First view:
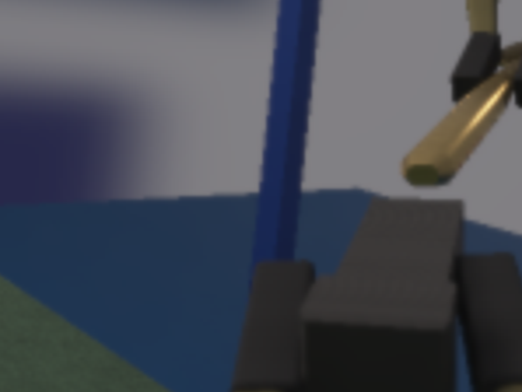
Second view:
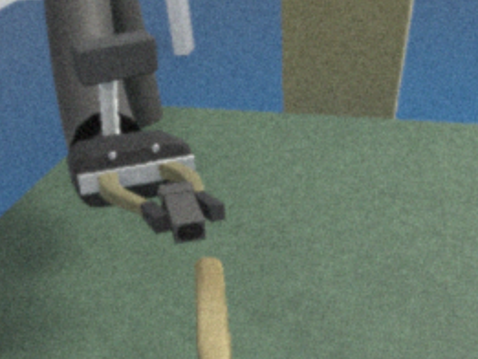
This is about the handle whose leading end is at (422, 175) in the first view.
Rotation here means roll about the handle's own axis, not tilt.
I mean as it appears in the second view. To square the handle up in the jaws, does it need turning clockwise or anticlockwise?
anticlockwise
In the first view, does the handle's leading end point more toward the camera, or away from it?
toward
